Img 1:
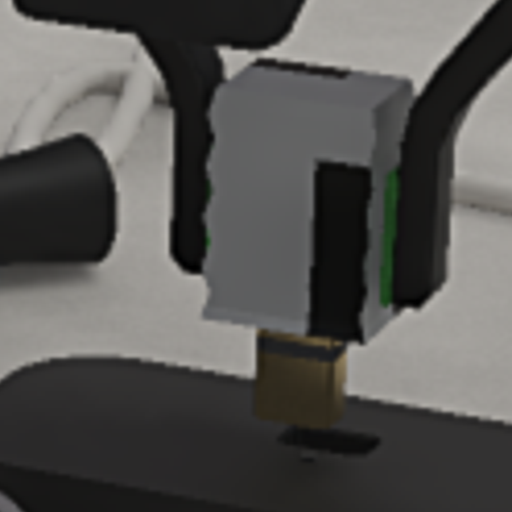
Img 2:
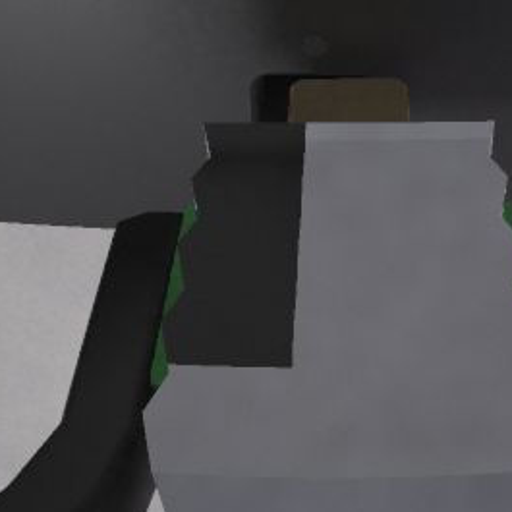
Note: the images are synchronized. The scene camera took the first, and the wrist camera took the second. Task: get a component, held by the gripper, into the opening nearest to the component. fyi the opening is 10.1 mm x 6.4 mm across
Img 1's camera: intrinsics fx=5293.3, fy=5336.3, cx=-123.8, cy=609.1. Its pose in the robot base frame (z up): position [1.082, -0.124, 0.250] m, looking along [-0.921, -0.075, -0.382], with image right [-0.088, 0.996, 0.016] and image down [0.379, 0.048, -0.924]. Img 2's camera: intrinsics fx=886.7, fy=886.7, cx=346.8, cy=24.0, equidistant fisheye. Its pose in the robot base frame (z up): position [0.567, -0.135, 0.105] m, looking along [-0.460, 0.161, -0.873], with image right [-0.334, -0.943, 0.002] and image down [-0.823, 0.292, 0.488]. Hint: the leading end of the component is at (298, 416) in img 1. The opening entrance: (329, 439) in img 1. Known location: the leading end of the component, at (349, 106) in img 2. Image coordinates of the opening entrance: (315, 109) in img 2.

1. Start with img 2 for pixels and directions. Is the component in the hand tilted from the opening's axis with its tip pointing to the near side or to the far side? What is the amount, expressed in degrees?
0 degrees
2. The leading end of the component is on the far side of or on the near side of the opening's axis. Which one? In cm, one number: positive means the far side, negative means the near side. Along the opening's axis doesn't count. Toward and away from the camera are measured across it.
-0.25
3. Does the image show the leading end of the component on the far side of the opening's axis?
No
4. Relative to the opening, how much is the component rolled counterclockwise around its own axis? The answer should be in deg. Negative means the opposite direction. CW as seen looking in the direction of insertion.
1
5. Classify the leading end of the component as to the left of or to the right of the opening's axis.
Right
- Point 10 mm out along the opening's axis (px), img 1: (333, 354)
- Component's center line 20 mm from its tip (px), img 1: (306, 244)
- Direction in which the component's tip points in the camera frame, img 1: [-0.02, 0.92, 0.38]
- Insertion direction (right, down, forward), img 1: [-0.02, 0.92, 0.38]
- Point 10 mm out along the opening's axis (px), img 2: (311, 183)
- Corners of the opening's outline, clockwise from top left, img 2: (254, 76), (375, 78), (373, 140), (257, 138)
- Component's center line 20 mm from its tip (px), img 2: (350, 285)
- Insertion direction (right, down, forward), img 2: [0.00, -0.49, 0.87]
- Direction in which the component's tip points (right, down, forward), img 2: [0.00, -0.49, 0.87]
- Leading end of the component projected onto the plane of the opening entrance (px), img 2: (348, 85)
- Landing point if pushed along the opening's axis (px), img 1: (297, 442)
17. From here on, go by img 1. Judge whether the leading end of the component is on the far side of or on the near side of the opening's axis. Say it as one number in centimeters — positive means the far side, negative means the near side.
-0.13
